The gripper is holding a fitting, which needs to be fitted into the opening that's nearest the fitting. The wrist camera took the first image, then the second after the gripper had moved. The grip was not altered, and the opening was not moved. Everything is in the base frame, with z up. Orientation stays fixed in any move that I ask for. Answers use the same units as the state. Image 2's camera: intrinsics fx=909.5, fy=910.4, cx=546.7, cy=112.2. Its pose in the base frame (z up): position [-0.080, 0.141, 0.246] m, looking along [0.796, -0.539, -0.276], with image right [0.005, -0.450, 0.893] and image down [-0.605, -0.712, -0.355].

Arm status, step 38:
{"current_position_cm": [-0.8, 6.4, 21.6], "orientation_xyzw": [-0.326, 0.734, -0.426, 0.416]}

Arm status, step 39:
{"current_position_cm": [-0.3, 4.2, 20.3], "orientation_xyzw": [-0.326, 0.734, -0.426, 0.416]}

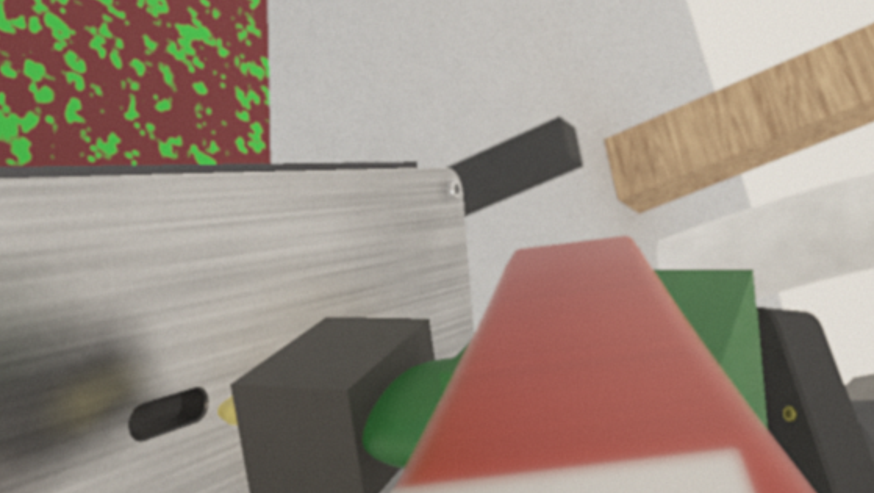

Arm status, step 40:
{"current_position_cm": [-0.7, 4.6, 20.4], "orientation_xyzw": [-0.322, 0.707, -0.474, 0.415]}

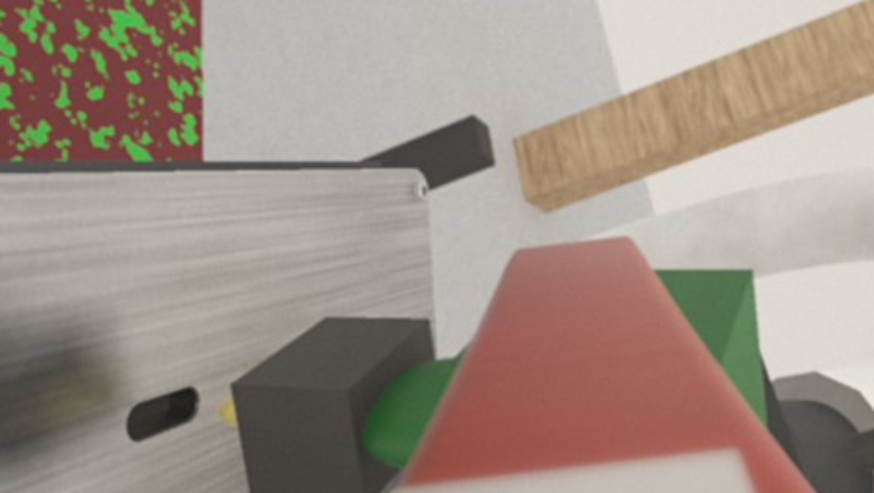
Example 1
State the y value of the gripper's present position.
4.6
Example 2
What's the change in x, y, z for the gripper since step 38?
[0.1, -1.8, -1.2]
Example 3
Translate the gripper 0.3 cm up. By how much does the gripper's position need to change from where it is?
[0.0, 0.0, 0.3]
